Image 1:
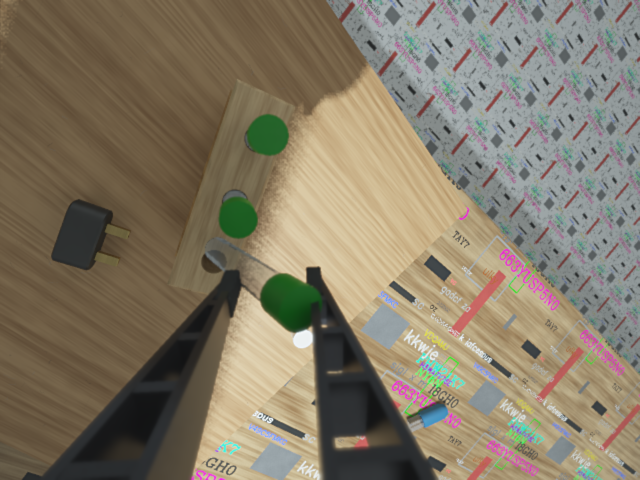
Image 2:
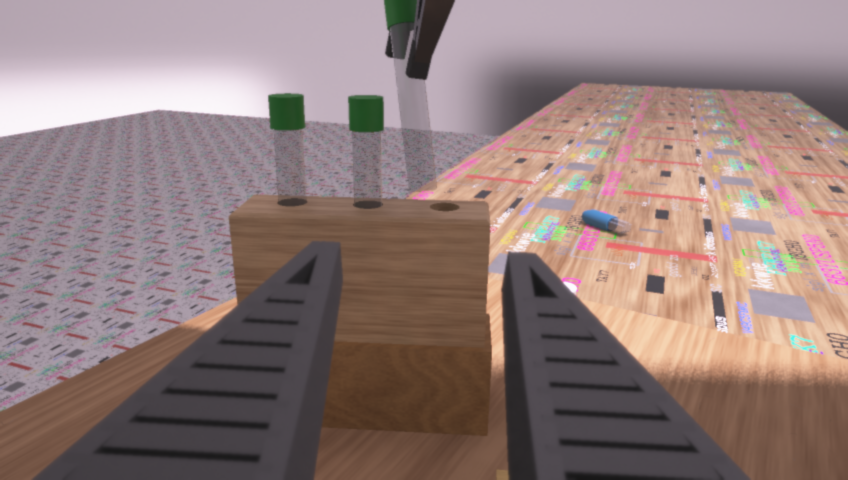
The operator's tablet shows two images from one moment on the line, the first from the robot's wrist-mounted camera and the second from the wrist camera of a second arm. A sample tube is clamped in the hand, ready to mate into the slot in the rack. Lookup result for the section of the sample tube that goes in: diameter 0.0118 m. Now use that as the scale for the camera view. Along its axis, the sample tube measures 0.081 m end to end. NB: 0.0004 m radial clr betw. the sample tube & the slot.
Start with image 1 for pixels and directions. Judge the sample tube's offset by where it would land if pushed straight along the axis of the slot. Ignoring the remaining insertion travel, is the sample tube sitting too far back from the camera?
No.

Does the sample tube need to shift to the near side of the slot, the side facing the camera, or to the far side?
far

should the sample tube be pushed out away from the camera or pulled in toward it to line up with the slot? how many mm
pushed out away from the camera, 9.1 mm

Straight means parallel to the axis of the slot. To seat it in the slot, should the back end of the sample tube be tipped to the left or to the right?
left

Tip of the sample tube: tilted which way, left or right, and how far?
18° to the left

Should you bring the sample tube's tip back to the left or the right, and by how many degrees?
The right, 18°

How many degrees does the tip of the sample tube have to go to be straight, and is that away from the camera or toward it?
5°, toward the camera

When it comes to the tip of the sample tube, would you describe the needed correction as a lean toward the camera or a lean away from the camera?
Toward
